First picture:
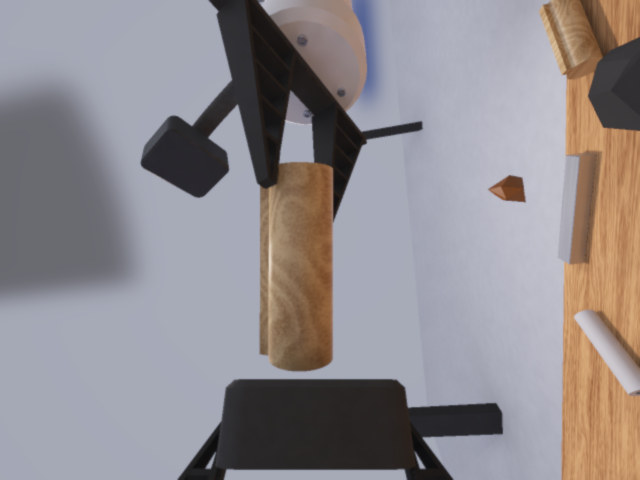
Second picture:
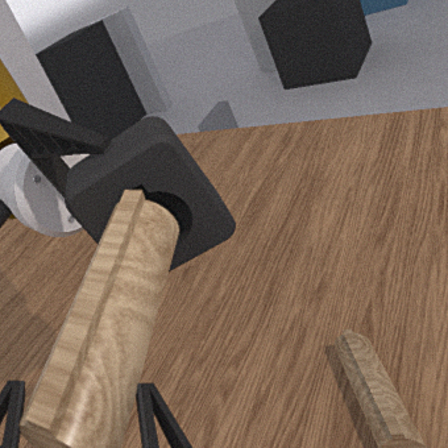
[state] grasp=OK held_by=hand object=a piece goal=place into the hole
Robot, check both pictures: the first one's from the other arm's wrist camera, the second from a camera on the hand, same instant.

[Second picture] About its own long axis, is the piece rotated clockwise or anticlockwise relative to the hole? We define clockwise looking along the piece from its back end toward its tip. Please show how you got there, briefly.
Across its tip, its midline runs from (115, 219) to (177, 225)
Matched to the hole, that would run from (119, 227) to (173, 217)
So it's rolled about 20° clockwise
=> clockwise
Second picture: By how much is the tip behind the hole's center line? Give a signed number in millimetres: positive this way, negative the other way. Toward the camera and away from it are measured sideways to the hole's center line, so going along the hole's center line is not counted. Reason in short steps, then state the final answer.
The second picture: tip at (145, 222), hole at (156, 222)
The first picture: tip at (300, 357), hole at (322, 382)
Let g be the gap along the axis, d the offset away from the second picture's camera, and s the offset to the right in the second picture
s ≈ -4.5 mm
In the second picture it looks -0.9 mm out along the axis: 0.59 g + 0.8 d + 0.02 s = -0.9
In the first picture it looks 9.1 mm out along the axis: 1.0 g + 0.01 d - 0.03 s = 9.1
Solving: g = 9.0 mm, d = -7.7 mm
=> -7.7
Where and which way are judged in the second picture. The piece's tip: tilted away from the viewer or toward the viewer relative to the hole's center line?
toward
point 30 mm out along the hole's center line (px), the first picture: (321, 306)
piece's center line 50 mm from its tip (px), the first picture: (301, 233)
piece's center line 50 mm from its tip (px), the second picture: (99, 350)
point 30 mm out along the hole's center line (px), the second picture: (171, 274)
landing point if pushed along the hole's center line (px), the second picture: (142, 209)
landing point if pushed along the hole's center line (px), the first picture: (300, 381)
